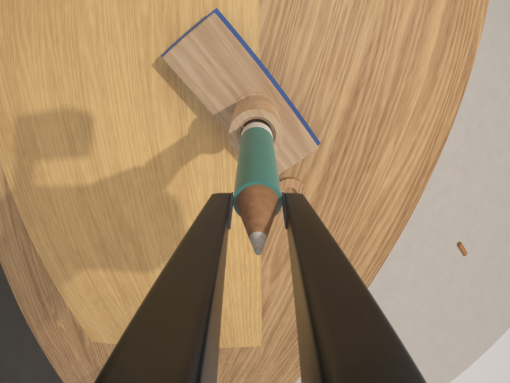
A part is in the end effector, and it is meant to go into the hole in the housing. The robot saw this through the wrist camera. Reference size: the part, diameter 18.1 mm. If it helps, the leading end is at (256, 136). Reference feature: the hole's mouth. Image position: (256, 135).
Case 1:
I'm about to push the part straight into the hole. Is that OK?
Yes. It's lined up and straight, so guide it straight in.
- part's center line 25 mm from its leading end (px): (256, 153)
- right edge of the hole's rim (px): (272, 135)
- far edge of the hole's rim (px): (256, 150)
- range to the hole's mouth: 16.7 cm
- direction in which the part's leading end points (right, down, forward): [0.00, -0.52, 0.85]
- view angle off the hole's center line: 20°
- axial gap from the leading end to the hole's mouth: 1.9 mm
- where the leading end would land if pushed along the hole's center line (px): (256, 135)
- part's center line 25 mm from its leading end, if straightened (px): (257, 154)
